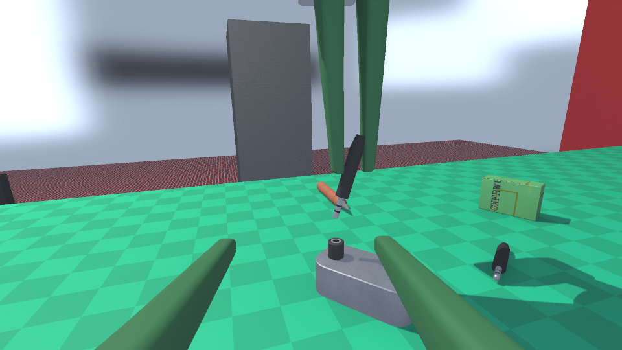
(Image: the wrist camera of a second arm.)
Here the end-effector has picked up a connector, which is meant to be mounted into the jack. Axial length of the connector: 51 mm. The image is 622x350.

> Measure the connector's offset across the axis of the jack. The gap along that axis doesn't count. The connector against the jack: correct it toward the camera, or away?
toward the camera
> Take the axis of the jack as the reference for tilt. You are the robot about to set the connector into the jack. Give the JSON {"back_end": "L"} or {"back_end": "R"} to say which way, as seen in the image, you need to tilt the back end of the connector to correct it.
{"back_end": "L"}
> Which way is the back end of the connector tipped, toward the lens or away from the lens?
Away from the lens
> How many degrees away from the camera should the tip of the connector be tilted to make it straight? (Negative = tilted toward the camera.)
4°
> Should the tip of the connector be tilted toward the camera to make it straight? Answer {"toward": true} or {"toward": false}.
{"toward": false}
